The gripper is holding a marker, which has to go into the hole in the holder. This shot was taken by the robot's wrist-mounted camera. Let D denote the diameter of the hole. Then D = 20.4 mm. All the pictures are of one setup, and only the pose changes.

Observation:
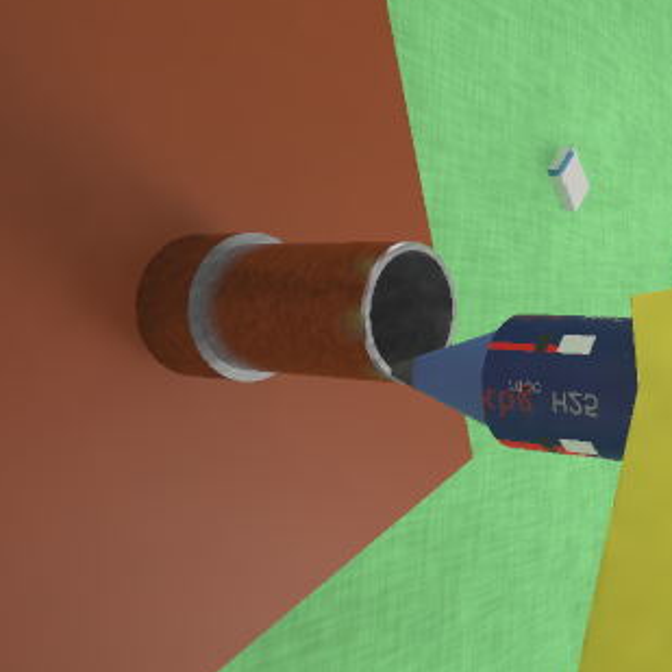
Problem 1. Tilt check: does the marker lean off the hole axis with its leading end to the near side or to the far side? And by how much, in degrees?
0 degrees

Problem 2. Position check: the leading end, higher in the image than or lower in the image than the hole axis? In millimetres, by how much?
9.4 mm lower

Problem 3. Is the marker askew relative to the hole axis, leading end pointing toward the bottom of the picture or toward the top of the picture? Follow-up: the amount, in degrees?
0 degrees

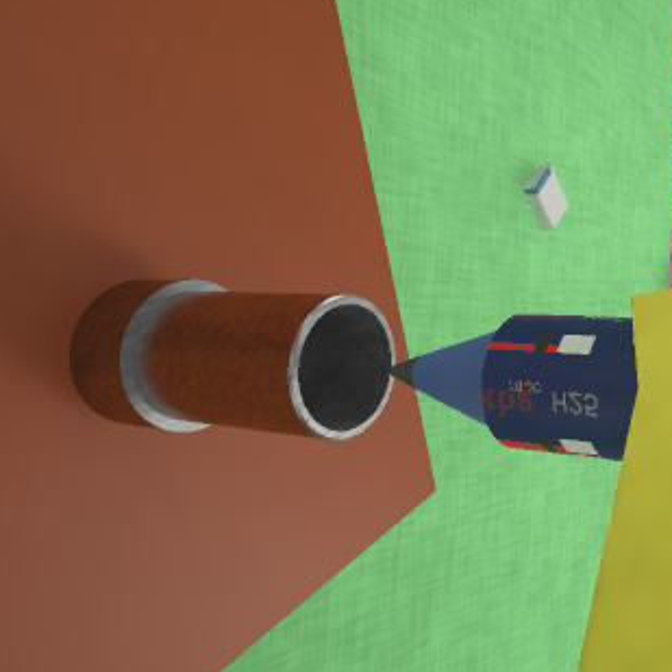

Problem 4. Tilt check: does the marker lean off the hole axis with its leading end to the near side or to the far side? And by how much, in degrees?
0 degrees

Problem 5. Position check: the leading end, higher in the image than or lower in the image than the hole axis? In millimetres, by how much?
0.0 mm

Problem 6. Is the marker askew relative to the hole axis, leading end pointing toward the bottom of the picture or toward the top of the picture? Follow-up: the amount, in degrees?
0 degrees

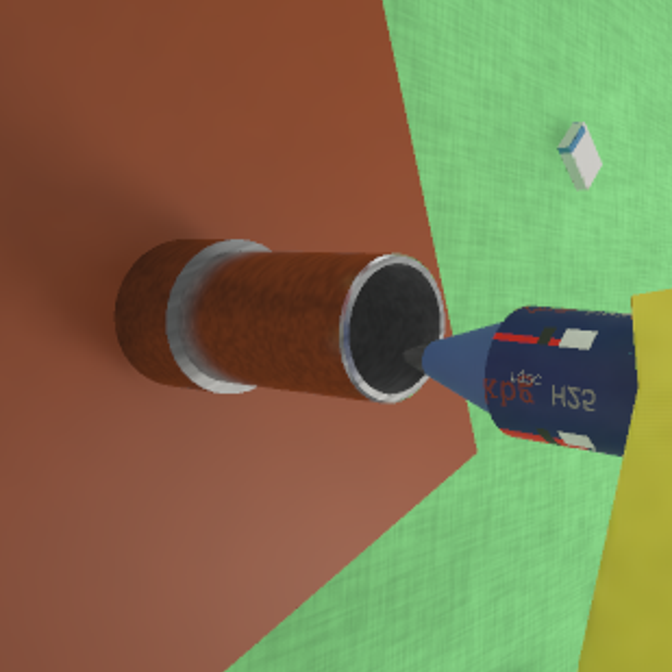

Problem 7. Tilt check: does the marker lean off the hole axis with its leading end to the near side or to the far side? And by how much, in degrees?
2 degrees to the far side

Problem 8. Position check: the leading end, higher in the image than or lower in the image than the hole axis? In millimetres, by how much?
4.1 mm lower

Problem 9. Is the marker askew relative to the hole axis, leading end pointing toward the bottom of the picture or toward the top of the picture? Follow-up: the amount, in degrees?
1 degree up

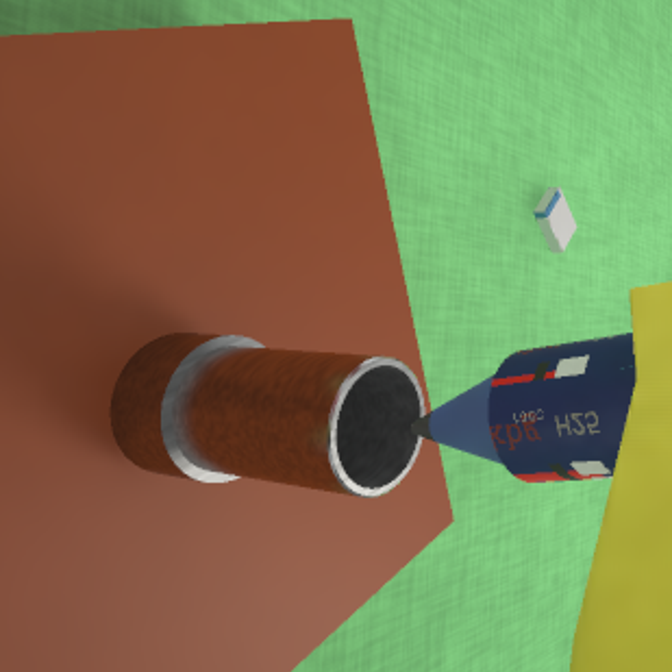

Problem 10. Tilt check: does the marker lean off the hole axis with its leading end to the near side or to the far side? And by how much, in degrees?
6 degrees to the far side

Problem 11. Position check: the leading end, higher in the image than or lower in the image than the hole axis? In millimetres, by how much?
0.3 mm higher

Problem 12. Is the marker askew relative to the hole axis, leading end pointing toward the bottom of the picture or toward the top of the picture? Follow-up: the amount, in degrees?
9 degrees down

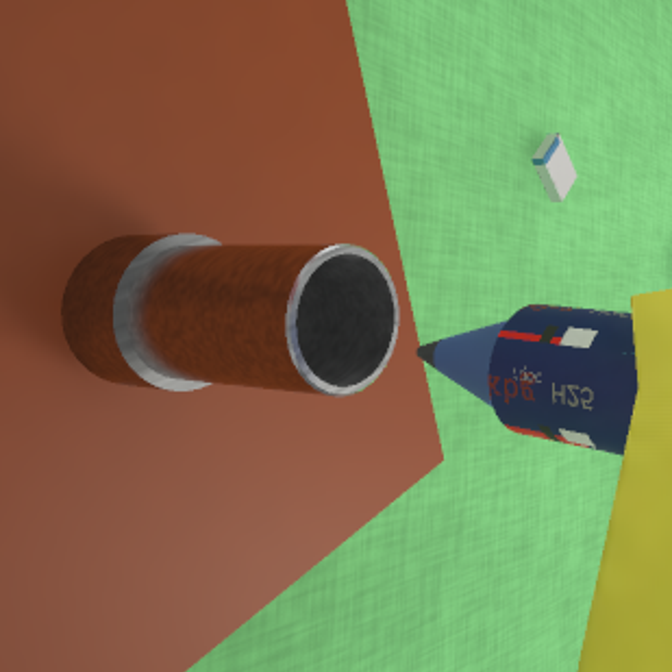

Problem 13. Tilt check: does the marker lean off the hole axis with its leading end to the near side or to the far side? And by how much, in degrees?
6 degrees to the far side

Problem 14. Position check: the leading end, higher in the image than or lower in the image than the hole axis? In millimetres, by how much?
4.2 mm lower

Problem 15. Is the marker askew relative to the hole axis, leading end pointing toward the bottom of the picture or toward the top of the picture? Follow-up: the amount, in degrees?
3 degrees up

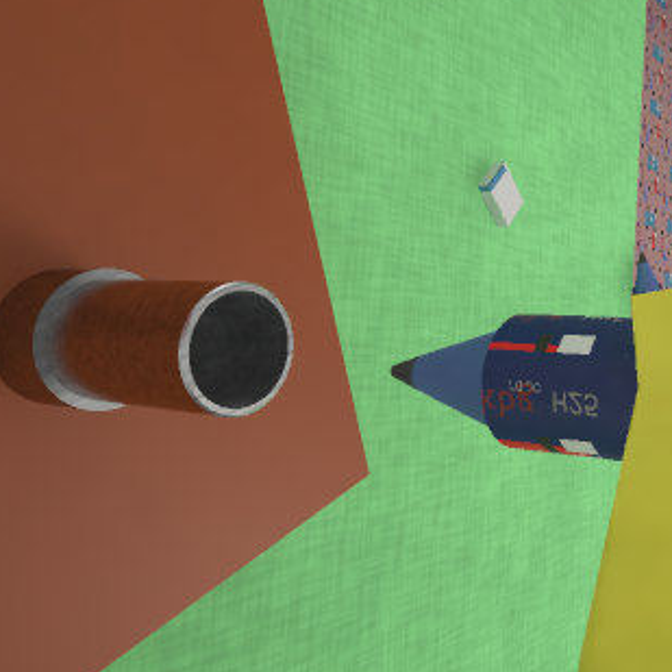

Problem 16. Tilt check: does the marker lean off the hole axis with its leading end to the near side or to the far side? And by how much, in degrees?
0 degrees

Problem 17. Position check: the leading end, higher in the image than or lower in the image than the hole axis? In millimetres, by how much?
1.5 mm lower

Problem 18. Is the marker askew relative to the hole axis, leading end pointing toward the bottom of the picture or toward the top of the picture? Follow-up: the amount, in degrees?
0 degrees

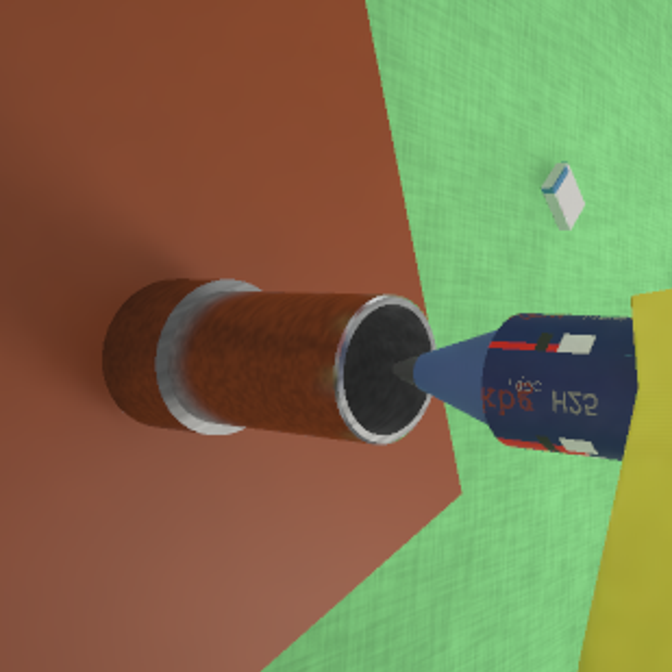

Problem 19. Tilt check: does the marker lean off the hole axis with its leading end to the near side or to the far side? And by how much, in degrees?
0 degrees

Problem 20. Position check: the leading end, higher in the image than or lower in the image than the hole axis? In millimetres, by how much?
0.1 mm higher

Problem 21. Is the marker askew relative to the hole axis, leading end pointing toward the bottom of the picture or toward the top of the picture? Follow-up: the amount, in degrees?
0 degrees

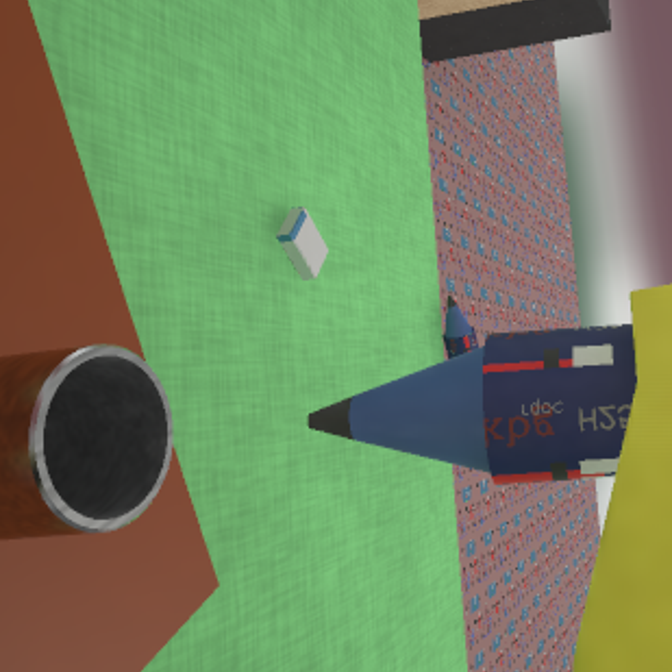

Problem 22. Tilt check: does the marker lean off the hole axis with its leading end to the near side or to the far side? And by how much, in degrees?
12 degrees to the near side

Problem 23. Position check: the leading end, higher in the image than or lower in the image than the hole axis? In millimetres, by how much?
0.5 mm lower

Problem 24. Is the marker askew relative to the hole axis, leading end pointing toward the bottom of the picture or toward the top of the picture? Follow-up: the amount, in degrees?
2 degrees up
